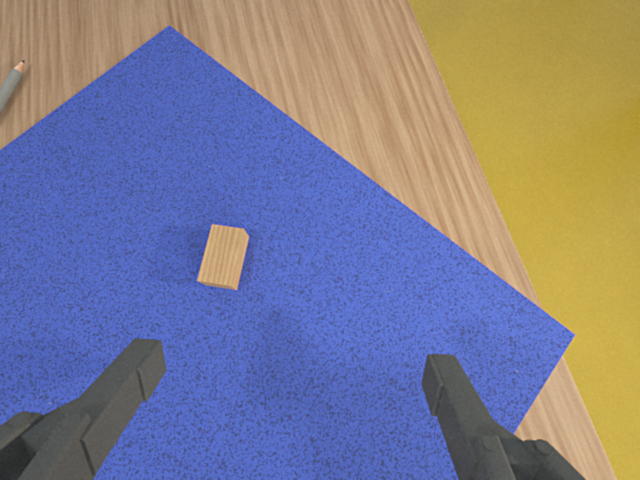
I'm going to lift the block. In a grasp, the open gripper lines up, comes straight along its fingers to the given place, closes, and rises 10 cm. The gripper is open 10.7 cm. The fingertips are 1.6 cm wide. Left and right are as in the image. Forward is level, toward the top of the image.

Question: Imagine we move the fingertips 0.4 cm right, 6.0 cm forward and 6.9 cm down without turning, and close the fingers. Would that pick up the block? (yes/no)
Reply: no

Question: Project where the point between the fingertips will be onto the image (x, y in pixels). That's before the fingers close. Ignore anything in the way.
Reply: (308, 260)

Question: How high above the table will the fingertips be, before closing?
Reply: 1.0 cm
